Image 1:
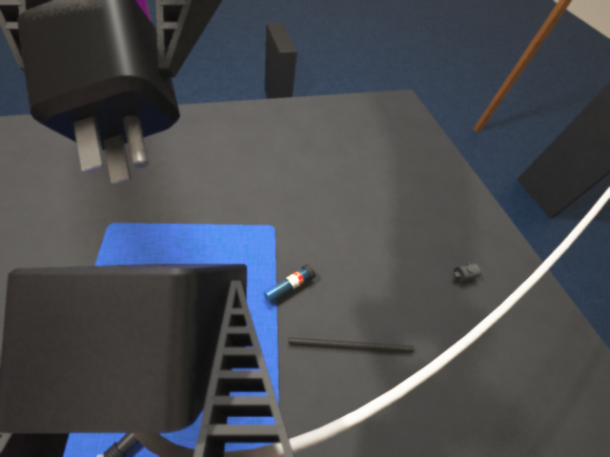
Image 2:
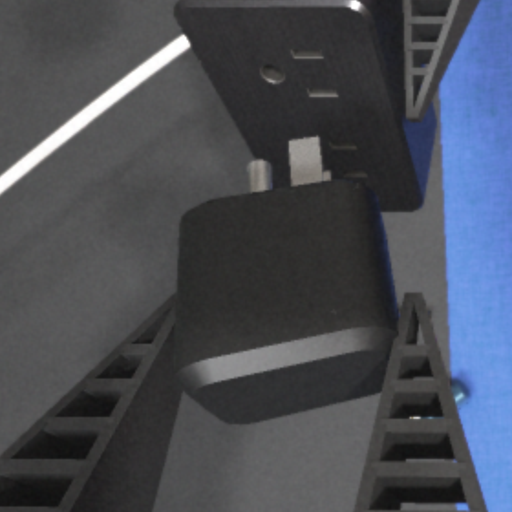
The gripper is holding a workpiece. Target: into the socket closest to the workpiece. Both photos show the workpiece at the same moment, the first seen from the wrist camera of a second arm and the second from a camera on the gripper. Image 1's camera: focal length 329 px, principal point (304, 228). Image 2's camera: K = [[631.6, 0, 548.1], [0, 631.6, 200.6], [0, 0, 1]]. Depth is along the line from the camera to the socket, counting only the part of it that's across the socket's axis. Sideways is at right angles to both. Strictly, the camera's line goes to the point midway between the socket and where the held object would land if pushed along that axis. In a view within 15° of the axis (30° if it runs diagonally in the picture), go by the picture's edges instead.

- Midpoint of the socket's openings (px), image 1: (138, 266)
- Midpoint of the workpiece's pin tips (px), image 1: (123, 171)
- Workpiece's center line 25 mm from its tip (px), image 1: (109, 101)
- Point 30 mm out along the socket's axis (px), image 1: (142, 170)
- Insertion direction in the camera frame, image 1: [0.00, 1.00, -0.09]
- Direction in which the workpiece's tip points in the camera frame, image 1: [0.28, 0.94, -0.18]
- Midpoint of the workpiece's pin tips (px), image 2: (287, 160)
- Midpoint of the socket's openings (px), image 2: (295, 74)
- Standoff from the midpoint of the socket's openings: 29.8 mm
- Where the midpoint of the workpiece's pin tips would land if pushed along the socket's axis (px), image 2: (317, 73)
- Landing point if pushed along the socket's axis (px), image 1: (118, 266)

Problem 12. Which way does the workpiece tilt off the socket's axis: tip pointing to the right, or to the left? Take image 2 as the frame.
Left

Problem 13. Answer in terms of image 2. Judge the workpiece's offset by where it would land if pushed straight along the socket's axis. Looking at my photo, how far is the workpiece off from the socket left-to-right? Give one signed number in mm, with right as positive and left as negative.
+5.1 mm

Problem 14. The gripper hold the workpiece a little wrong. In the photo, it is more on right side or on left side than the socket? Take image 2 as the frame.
Right side

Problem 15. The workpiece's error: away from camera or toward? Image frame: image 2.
Toward the camera.

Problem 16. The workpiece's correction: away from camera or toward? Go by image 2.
Away from the camera.

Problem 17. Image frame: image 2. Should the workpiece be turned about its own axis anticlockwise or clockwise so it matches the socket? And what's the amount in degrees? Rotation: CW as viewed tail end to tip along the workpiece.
6° anticlockwise

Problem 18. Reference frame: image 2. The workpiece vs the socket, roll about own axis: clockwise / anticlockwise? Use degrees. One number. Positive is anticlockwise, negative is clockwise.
-6
